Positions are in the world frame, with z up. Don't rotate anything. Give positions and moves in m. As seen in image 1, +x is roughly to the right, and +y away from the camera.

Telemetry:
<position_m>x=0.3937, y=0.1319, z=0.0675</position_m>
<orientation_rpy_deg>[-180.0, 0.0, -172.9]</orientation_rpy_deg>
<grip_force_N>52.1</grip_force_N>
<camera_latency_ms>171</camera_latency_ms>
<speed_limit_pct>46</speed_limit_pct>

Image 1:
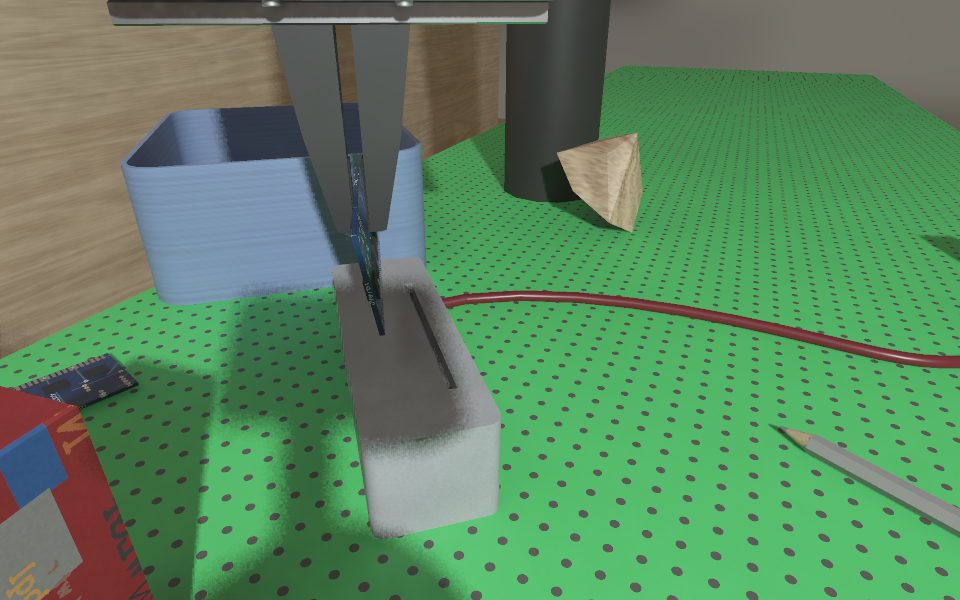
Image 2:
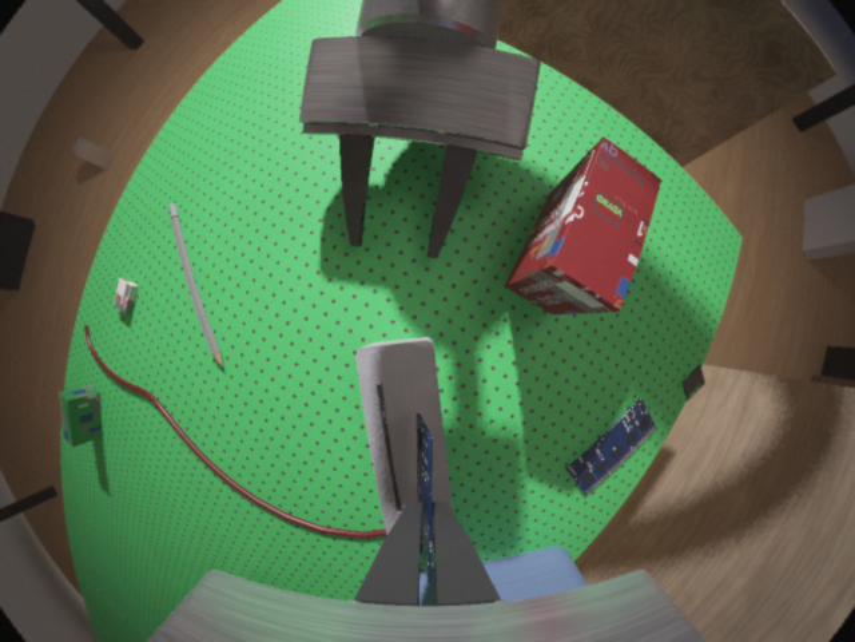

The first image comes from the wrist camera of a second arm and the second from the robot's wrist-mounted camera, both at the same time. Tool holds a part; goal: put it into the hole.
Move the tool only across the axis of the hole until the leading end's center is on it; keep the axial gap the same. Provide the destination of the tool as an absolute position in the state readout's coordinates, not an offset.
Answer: x=0.4101, y=0.1245, z=0.0675
